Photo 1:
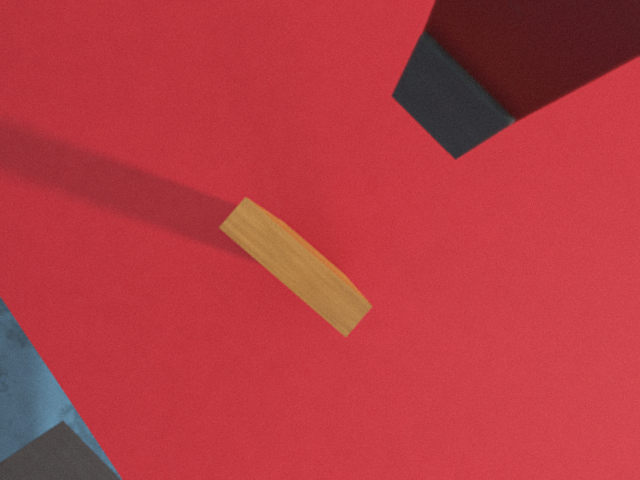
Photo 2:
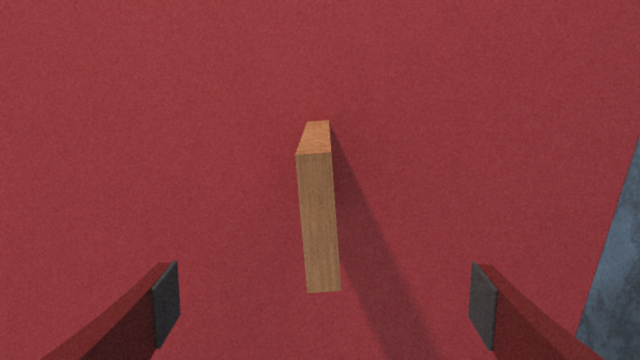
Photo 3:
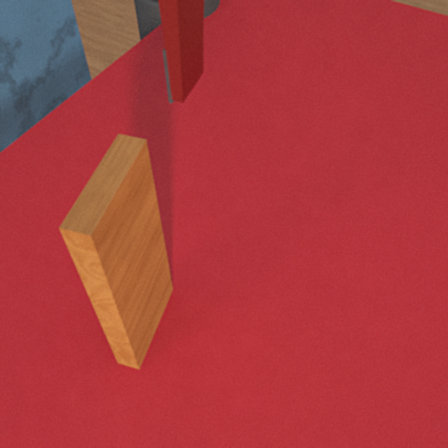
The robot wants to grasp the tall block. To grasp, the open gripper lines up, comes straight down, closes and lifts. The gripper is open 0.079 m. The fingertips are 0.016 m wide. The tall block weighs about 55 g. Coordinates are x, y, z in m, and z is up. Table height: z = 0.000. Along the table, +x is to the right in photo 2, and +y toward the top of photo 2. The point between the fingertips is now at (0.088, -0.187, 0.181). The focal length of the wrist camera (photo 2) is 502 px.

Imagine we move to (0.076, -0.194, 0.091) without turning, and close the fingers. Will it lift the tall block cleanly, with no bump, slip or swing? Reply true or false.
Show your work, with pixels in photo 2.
Open fingertips: (210, 218) and (385, 218)
Their height above the table: 0.091 m
Way in: clear.
The fingers overlap it by 0.036 m from their tips.
Width at the pads: 0.016 m
Once gripped, the pads press on it head-on.
Weight: about 55 g
Center of mass: (320, 187), 0.008 m horizontally from the middle of where it's gripped
The pads can hold that.
Answer: true
